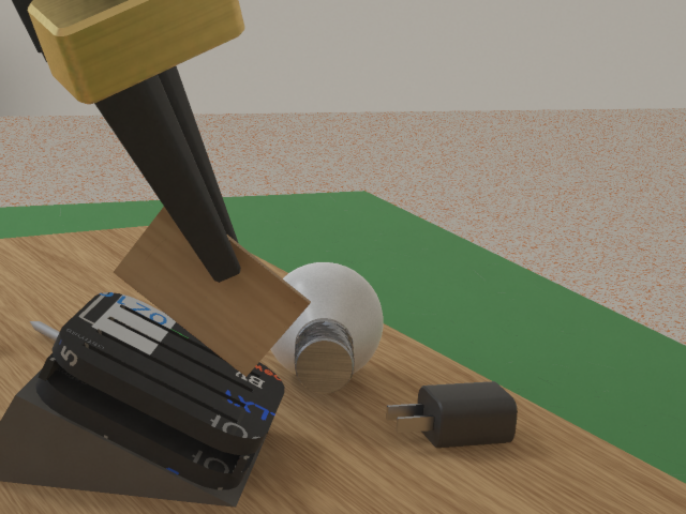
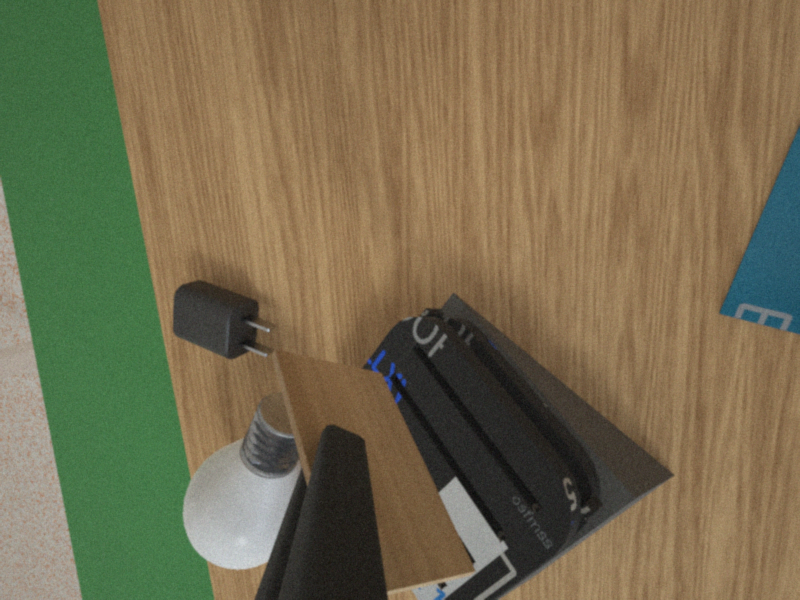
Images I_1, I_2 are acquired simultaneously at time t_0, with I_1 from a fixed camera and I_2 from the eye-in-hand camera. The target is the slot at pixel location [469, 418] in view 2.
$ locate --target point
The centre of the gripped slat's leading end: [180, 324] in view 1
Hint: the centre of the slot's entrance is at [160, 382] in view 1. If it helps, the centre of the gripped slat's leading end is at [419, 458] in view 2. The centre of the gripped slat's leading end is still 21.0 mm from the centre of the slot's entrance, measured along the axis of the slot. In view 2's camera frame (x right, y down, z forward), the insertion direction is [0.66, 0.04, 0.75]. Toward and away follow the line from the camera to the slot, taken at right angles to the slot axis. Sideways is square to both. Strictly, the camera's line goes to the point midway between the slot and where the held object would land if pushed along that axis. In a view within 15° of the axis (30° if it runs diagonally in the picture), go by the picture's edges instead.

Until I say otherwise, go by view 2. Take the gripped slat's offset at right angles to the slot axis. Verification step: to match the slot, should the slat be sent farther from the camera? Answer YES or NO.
NO
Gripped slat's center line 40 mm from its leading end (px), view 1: [242, 249]
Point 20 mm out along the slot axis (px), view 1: [182, 338]
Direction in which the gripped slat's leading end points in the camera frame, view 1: [-0.61, 0.69, 0.39]
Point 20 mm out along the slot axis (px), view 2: [430, 430]
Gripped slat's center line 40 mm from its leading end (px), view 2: [302, 452]
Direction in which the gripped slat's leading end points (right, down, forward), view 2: [0.69, 0.27, 0.67]
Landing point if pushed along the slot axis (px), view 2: [460, 443]
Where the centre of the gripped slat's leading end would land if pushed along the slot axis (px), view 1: [157, 370]

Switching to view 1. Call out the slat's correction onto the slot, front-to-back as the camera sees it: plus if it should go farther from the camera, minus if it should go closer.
-8.6 mm

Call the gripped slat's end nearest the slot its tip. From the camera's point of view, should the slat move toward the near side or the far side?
Toward the near side.

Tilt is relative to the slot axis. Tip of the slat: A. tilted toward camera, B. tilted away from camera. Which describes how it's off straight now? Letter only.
B

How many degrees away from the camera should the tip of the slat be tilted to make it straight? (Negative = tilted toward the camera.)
-8°
